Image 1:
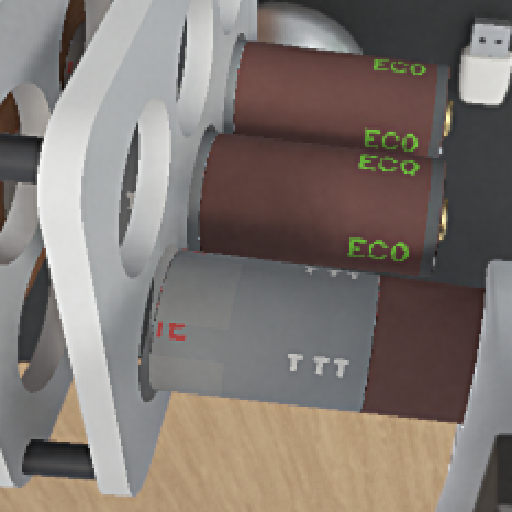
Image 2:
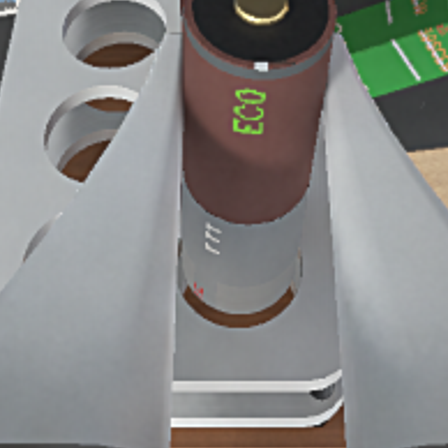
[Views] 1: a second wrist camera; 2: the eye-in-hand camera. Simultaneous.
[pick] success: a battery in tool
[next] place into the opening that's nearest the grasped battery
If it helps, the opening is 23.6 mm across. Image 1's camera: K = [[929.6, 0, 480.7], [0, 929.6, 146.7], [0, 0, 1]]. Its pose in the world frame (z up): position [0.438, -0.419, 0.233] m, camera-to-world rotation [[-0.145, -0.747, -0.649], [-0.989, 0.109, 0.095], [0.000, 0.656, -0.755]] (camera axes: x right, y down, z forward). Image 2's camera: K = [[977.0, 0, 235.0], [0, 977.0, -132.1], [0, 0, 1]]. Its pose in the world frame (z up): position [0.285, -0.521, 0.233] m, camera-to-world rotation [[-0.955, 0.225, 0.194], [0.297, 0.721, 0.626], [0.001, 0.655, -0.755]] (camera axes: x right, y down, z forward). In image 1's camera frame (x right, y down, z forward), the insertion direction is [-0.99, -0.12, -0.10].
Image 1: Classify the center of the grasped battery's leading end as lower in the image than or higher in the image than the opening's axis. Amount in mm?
0.5 mm higher
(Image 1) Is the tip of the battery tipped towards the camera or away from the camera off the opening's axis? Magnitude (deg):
2° towards
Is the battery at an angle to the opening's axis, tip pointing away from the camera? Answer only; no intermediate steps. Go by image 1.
no
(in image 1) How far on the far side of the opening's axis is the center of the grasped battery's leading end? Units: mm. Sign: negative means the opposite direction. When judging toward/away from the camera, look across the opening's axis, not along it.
0.4
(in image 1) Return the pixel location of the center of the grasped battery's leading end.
(166, 318)
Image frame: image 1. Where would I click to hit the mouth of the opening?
(161, 321)
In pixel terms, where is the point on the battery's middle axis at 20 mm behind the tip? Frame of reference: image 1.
(299, 334)
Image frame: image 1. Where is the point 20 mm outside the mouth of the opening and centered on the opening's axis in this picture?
(295, 334)
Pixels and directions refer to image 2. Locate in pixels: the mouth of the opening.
(238, 263)
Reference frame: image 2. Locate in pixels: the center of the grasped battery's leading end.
(238, 258)
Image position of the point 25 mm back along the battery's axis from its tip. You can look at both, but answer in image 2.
(245, 184)
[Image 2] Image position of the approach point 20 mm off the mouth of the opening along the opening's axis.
(239, 205)
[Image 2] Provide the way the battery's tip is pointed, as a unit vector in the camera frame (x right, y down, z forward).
[-0.04, 0.76, 0.65]
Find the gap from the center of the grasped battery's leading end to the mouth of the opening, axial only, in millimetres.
0.5
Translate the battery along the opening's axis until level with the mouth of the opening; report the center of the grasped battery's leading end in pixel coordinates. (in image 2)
(238, 259)
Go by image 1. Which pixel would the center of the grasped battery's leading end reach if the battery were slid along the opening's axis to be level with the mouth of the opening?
(162, 317)
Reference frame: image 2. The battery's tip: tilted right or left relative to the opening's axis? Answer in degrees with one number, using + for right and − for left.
-2
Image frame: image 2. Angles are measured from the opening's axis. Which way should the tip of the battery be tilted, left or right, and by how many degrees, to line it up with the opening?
Right, 2 degrees
